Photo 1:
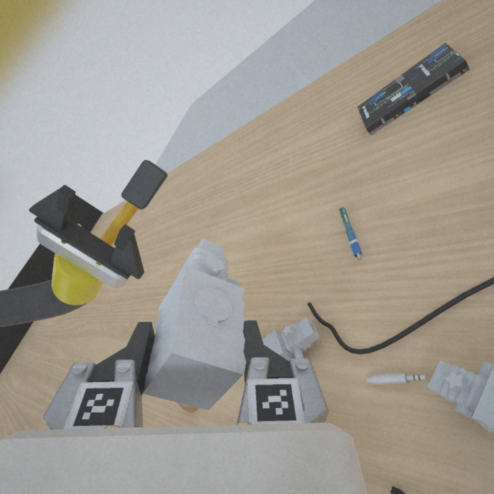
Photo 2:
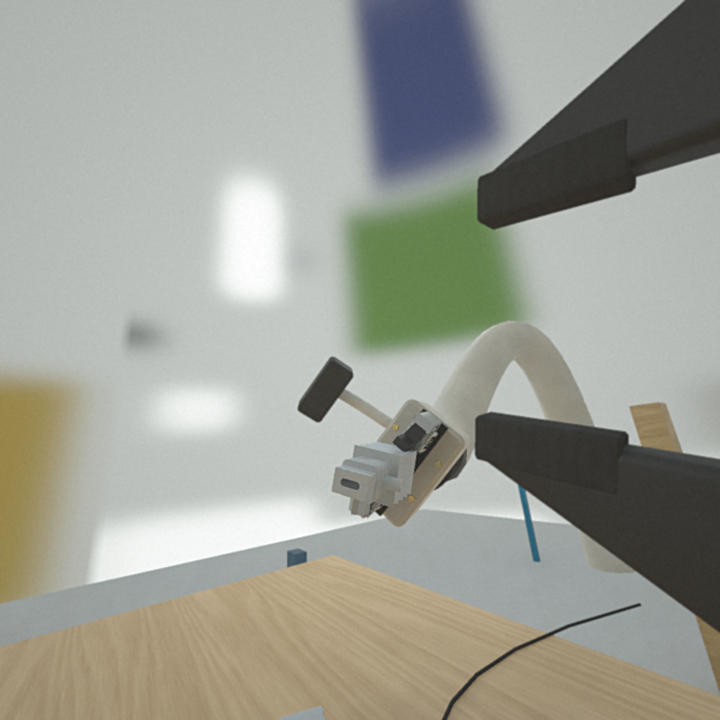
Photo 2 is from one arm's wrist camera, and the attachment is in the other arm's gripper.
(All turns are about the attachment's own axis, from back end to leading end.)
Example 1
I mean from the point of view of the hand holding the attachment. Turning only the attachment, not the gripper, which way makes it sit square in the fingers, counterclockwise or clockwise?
counterclockwise
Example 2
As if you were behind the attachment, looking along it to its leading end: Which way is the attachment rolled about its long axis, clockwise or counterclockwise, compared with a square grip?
clockwise
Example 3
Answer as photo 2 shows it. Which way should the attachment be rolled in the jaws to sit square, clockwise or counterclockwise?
clockwise
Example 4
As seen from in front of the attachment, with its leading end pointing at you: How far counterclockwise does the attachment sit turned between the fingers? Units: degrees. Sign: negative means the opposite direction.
29
